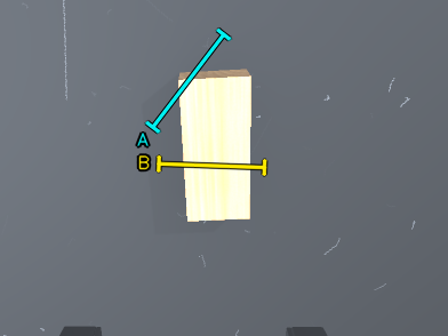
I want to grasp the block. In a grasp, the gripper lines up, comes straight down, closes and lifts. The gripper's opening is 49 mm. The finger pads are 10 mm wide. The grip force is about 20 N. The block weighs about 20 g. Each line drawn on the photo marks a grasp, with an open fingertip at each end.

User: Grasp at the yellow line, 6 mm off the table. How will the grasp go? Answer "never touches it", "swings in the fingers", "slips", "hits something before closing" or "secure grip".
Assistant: secure grip
